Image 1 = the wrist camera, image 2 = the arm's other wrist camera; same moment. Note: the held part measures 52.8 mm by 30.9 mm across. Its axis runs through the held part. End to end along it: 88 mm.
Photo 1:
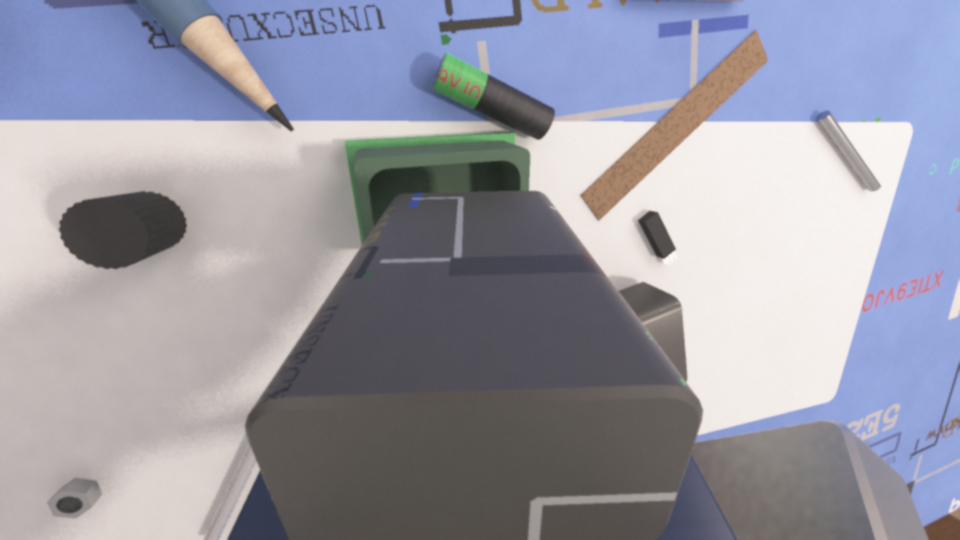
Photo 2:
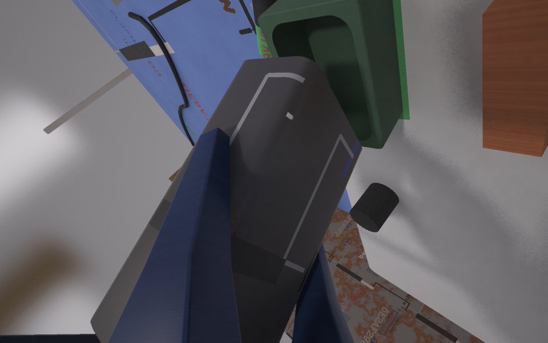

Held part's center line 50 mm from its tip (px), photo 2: (245, 234)
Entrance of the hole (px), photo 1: (449, 210)
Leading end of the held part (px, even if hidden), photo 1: (471, 236)
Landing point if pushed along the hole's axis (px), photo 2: (330, 80)
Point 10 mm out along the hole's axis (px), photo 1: (455, 219)
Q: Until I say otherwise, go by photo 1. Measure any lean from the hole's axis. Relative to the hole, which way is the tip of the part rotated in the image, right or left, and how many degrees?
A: Right, 14 degrees
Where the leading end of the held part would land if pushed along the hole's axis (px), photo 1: (459, 219)
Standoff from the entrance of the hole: 17.6 mm
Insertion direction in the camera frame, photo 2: [0.54, -0.73, 0.41]
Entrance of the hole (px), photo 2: (323, 88)
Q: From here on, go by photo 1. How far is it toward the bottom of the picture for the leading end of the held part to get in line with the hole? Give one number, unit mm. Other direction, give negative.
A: -3.9
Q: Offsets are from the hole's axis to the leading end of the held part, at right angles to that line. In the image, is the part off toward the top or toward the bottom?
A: Bottom
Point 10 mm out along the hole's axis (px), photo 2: (312, 103)
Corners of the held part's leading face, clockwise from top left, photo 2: (241, 59), (313, 55), (363, 150), (305, 140)
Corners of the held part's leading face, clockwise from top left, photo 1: (390, 196), (548, 192), (543, 271), (400, 275)
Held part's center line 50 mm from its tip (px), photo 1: (473, 319)
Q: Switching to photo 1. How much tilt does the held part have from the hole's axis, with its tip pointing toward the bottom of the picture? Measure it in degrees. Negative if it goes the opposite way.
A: 0
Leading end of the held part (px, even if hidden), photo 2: (308, 109)
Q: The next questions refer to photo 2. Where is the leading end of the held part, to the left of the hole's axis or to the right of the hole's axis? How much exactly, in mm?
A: Right, 0.1 mm
